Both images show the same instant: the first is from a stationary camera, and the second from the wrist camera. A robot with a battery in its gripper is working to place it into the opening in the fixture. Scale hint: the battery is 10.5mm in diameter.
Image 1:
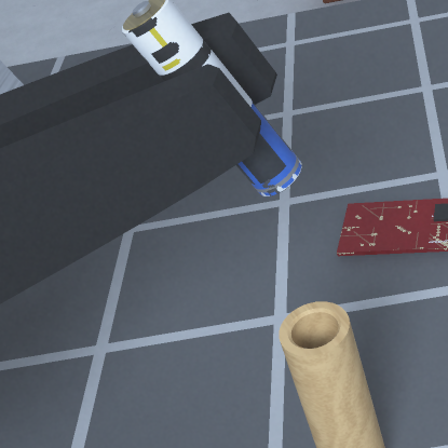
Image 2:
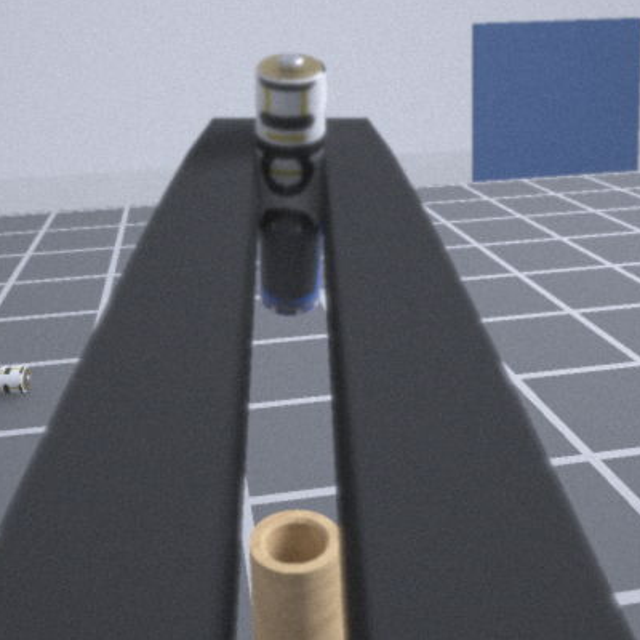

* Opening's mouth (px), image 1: [314, 328]
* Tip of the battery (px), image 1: [281, 178]
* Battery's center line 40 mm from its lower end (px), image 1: [157, 29]
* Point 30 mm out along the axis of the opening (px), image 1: [283, 230]
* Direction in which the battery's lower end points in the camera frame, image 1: [0.51, 0.70, 0.49]
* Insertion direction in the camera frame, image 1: [0.18, 0.80, 0.57]
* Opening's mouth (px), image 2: [295, 539]
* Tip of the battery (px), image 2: [290, 297]
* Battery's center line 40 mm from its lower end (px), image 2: [290, 90]
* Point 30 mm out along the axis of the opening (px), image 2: [289, 381]
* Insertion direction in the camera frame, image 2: [0.03, 0.99, 0.14]
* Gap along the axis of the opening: 44.2 mm
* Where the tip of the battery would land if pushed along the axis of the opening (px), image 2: [298, 528]
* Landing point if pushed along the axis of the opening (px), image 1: [326, 329]
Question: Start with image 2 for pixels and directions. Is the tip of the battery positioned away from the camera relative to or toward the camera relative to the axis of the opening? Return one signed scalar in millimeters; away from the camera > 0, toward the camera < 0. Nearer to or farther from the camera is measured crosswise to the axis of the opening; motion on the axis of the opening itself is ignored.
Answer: 3.0
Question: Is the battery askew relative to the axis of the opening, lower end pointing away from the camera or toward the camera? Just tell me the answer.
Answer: Away
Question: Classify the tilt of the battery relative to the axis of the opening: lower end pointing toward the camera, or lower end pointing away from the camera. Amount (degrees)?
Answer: Away, 21°
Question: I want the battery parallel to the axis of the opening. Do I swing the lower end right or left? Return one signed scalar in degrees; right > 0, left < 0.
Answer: 1
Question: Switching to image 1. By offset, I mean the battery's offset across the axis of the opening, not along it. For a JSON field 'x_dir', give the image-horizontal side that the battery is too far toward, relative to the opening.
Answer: right
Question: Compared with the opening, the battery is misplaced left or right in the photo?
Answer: Right
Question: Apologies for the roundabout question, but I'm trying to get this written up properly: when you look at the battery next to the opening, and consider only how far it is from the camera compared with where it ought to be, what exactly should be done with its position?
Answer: Move it farther from the camera
